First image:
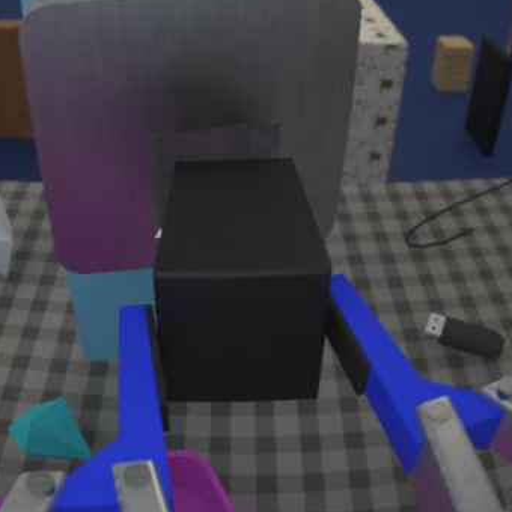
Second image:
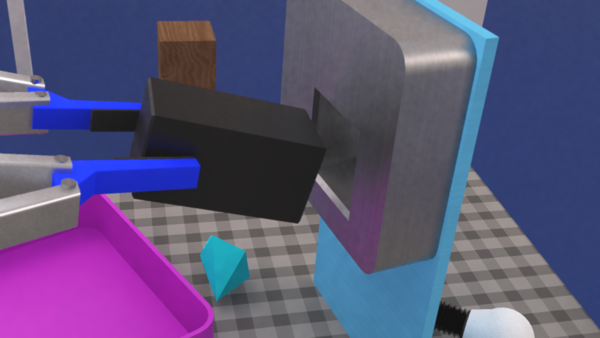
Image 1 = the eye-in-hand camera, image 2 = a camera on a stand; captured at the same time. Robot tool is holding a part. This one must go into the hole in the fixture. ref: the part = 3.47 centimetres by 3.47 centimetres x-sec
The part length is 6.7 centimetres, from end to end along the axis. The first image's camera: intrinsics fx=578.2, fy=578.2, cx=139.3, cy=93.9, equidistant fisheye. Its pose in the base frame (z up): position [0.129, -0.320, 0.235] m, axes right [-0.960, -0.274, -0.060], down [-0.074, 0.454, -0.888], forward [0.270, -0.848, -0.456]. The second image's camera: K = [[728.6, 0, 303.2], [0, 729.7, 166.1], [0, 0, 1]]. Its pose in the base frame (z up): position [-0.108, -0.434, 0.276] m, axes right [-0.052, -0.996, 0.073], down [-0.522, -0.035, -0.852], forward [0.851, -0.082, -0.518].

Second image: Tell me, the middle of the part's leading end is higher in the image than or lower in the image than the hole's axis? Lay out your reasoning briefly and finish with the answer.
Tip at (303, 165), hole at (331, 152)
Gap along the axis ≈ 13.8 mm
Pushed straight in, it lands at (334, 160)
Its miss has a component of 7.9 px toward the bottom of the picture
Scale that way ≈ 2.41 px/mm
Offset = 7.9 / 2.41 = 3.3 mm
Answer: Lower

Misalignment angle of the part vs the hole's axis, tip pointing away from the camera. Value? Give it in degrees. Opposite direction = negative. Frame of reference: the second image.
-1

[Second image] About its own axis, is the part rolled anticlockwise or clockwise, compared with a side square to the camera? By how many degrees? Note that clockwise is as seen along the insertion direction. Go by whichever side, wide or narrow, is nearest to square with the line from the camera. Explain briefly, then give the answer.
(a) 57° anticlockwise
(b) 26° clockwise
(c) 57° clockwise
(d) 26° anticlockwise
Across its tip, its midline runs from (291, 199) to (316, 130)
Square to the camera, that would run from (296, 205) to (311, 125)
So it's rolled about 26° clockwise
Answer: b

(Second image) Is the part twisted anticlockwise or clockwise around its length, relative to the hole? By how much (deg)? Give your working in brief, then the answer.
Across its tip, its midline runs from (291, 199) to (316, 130)
Matched to the hole, that would run from (291, 198) to (316, 130)
So it's rolled about 0°
Answer: 0°

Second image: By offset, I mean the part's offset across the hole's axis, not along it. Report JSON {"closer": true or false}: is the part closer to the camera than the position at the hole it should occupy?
{"closer": true}

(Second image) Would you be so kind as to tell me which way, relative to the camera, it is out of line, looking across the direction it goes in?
Toward the camera

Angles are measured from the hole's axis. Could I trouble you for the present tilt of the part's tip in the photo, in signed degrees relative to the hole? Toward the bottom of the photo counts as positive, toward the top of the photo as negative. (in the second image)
+19°

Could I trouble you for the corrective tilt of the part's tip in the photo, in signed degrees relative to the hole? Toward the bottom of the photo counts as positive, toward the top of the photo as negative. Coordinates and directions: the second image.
-19°
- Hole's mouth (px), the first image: (216, 182)
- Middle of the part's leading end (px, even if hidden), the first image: (234, 211)
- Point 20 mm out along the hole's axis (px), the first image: (229, 221)
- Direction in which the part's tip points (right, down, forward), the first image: [0.13, -0.22, 0.97]
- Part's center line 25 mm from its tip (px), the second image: (245, 154)
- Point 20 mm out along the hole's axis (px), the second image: (287, 160)
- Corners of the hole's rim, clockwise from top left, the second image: (316, 93), (356, 134), (346, 214), (309, 168)
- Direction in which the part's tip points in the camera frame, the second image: [0.92, 0.17, 0.34]
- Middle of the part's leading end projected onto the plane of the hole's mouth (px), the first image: (225, 185)
